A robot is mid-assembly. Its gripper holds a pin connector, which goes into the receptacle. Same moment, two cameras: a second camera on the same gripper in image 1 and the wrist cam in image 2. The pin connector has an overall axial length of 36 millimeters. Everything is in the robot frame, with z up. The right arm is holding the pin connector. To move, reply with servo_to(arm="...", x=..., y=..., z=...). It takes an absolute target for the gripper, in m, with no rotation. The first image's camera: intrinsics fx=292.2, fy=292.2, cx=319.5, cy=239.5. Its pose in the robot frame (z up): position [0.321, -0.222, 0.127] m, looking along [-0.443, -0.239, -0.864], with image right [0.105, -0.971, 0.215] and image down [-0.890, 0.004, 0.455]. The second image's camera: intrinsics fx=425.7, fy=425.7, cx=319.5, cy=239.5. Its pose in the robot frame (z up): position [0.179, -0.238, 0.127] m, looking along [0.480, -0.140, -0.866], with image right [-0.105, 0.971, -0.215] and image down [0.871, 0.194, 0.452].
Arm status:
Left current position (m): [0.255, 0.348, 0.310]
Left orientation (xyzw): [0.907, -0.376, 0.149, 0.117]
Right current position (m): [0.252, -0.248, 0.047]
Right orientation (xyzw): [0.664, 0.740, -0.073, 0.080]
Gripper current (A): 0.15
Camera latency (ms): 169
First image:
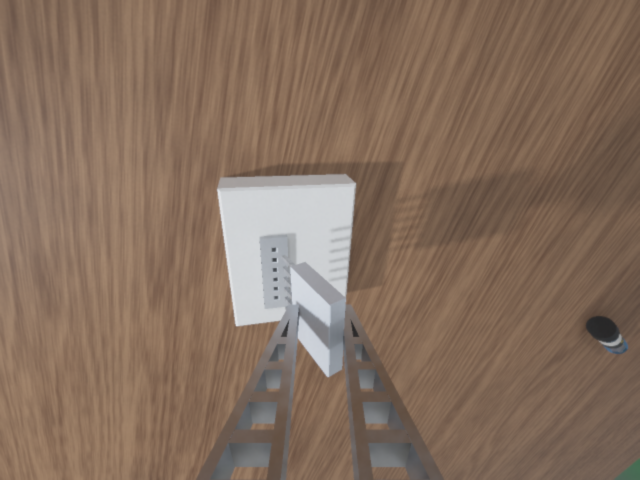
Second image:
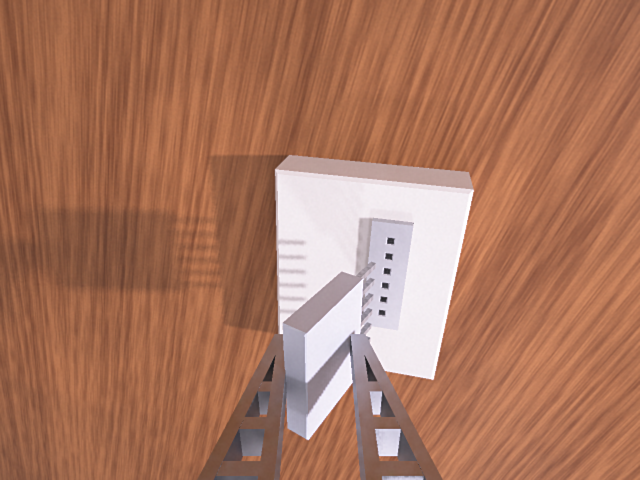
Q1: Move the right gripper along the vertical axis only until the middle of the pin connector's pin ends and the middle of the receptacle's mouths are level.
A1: servo_to(arm="right", x=0.252, y=-0.248, z=0.037)
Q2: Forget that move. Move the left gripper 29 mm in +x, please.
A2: servo_to(arm="left", x=0.284, y=0.348, z=0.310)
